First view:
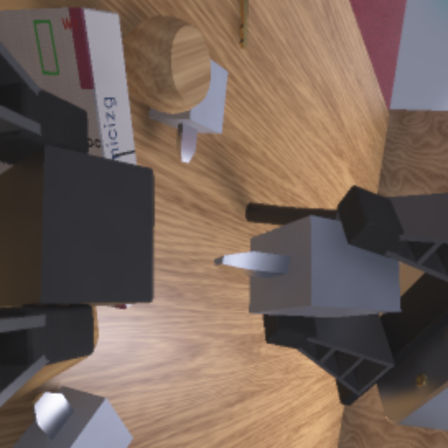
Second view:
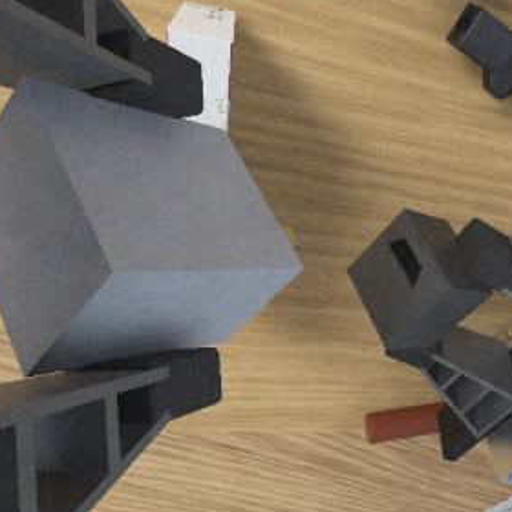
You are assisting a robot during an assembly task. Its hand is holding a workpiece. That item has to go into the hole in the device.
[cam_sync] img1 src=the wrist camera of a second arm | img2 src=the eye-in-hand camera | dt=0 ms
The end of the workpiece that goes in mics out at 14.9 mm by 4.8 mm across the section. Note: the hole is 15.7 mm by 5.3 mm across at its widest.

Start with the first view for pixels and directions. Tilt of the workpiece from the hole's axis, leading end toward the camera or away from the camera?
Away
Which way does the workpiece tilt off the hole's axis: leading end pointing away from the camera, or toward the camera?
Away
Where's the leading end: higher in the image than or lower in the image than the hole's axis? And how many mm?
Higher, 4.7 mm
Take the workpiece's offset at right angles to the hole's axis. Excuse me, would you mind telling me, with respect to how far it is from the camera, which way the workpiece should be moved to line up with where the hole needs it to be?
Nearer the camera
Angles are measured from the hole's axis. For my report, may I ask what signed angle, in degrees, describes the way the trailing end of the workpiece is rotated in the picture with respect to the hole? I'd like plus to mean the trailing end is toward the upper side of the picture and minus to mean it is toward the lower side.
-2.4°
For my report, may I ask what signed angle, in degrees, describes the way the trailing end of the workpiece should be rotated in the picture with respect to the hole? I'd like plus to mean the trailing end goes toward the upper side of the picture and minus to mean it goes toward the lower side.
+2.4°
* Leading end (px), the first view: [218, 261]
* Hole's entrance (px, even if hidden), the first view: [121, 273]
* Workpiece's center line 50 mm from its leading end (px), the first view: [350, 276]
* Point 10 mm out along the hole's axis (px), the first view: [160, 275]
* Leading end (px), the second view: [292, 239]
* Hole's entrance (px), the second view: [405, 258]
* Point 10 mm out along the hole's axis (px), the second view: [380, 254]
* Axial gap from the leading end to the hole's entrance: 32.1 mm
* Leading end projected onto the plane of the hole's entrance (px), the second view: [384, 254]
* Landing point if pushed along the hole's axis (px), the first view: [109, 252]
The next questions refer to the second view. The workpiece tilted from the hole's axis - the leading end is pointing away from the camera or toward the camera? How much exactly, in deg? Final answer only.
Away, 10.8°
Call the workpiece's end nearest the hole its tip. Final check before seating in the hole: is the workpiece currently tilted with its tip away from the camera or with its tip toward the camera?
It is tilted with its tip 10.8° away from the camera.
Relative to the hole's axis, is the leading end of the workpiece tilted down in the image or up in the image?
Up
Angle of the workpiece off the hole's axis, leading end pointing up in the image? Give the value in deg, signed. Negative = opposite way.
4.8
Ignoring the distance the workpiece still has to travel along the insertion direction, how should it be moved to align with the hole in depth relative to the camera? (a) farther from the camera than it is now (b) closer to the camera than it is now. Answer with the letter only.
b
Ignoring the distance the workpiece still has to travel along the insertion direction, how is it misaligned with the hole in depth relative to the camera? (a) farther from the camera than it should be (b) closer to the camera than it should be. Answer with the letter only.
a
